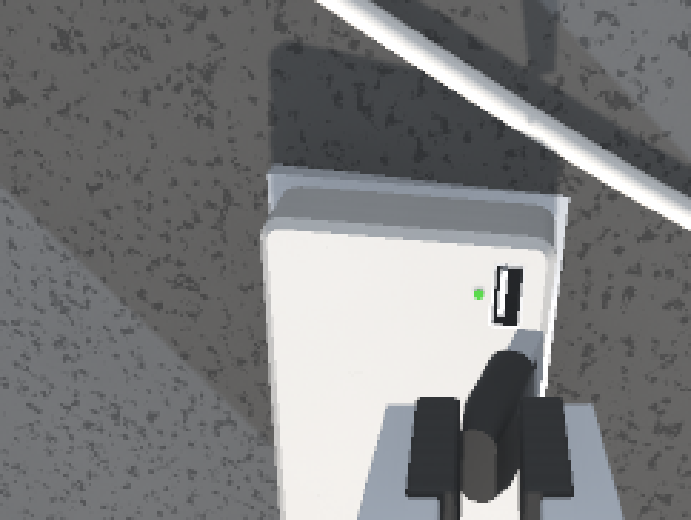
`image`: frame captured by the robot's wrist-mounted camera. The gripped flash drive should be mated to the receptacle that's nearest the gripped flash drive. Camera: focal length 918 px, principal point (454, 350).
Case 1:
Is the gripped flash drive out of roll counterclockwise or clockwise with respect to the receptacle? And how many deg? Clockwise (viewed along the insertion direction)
Counterclockwise, 4°
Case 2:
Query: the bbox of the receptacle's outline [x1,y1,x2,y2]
[491, 265, 523, 326]
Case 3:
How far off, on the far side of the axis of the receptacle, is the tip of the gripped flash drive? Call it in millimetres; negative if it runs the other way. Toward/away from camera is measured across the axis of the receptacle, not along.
3.2
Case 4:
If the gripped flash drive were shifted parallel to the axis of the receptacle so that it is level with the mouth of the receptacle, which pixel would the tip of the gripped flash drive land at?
(530, 312)
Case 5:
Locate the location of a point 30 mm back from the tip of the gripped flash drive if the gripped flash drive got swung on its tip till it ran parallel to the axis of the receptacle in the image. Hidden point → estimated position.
(527, 472)
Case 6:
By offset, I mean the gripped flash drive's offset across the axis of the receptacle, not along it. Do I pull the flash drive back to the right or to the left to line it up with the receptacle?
left
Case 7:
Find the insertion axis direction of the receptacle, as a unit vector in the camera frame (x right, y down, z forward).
[0.08, -0.53, 0.84]
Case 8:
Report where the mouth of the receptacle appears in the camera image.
(507, 296)
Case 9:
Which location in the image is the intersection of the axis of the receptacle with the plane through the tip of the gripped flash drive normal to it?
(504, 342)
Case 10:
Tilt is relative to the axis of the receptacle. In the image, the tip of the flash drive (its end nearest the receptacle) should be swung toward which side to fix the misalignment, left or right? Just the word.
left
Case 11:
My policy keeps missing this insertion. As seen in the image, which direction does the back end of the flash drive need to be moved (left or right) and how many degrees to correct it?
Right, 13 degrees
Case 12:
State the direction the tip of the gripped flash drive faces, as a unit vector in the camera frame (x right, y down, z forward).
[0.31, -0.48, 0.82]
